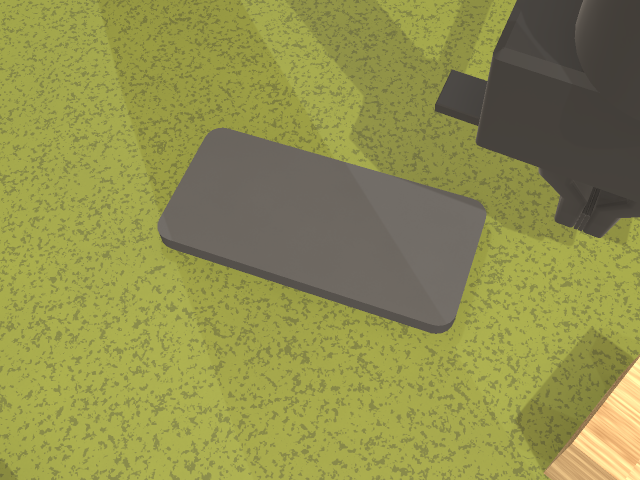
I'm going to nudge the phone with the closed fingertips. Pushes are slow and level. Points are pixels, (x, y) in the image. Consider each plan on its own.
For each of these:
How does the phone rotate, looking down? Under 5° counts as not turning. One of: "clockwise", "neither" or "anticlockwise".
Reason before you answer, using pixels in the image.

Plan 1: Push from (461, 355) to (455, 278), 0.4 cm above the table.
Center of mass: (321, 223)
Looking along the push, its line passes 6.3 cm right of the center of mass.
Pushing on the right turns it counterclockwise.
Answer: anticlockwise

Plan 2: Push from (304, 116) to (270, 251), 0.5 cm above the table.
Center of mass: (321, 223)
Looking along the push, its line passes 2.1 cm right of the center of mass.
Pushing on the right turns it counterclockwise.
Answer: anticlockwise
